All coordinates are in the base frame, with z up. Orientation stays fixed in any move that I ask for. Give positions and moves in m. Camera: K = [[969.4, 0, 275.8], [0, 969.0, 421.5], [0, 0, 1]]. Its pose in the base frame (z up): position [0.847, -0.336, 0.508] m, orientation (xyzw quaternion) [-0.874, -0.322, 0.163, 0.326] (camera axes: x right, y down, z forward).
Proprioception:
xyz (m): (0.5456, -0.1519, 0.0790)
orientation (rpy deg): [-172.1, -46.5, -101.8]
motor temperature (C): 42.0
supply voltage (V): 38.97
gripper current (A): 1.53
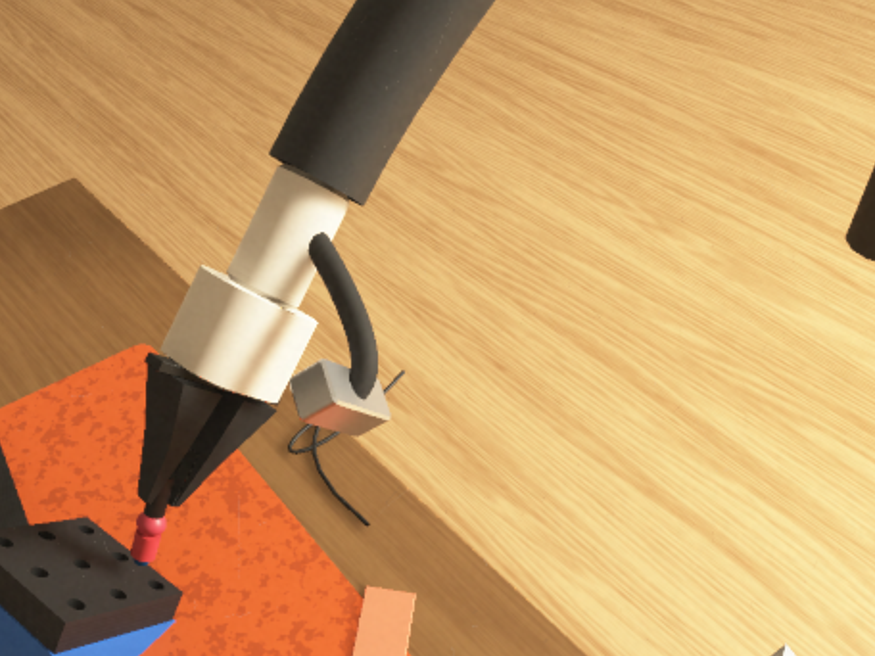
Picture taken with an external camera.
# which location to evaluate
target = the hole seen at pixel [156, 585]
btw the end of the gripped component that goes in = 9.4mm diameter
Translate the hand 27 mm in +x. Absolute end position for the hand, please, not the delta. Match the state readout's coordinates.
(0.5726, -0.1519, 0.0790)

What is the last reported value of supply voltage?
38.97 V
